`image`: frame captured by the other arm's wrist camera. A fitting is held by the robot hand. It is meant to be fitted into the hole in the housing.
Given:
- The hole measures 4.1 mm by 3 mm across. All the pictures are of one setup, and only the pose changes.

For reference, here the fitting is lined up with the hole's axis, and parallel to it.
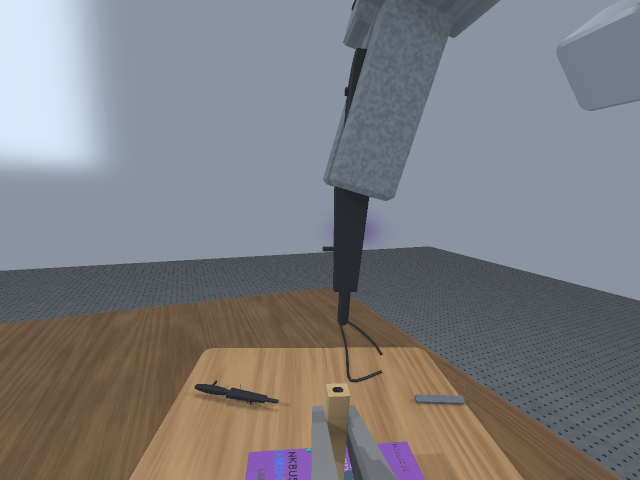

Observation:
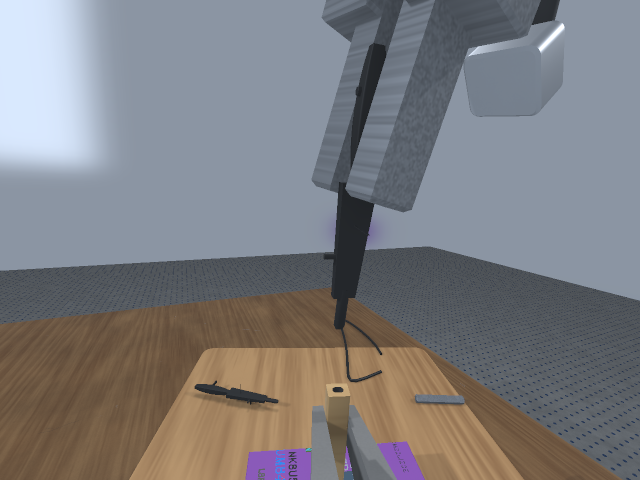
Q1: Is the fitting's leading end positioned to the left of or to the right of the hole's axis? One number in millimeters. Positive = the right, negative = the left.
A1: -1.2
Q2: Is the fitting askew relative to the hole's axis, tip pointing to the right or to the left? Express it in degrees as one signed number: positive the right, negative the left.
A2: -3.4
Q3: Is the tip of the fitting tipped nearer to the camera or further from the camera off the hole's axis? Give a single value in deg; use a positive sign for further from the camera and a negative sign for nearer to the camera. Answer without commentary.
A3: 5.5
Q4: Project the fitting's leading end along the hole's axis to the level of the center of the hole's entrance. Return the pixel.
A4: (334, 389)
